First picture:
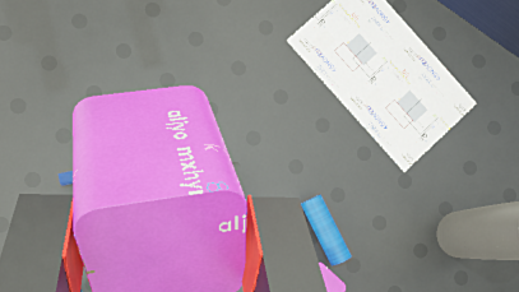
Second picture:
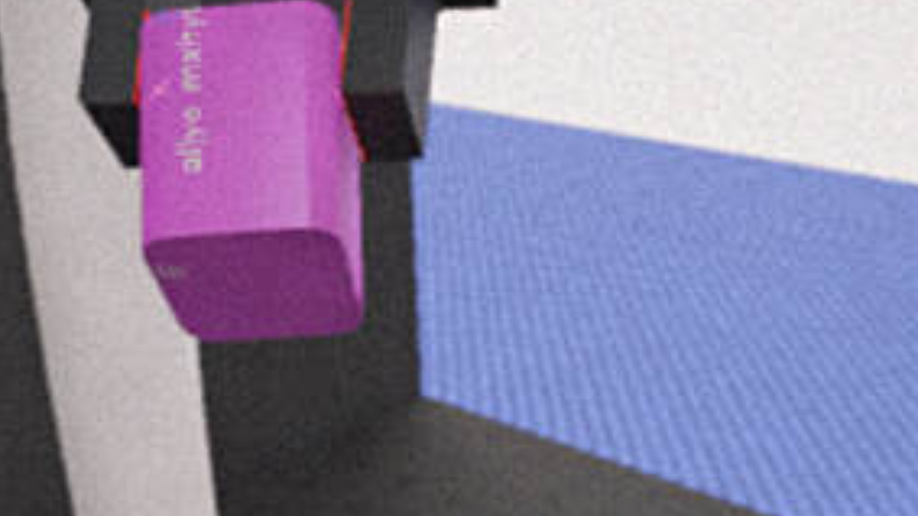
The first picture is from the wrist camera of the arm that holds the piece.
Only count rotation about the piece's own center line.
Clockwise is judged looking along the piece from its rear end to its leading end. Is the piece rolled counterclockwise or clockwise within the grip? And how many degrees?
Counterclockwise, 6°
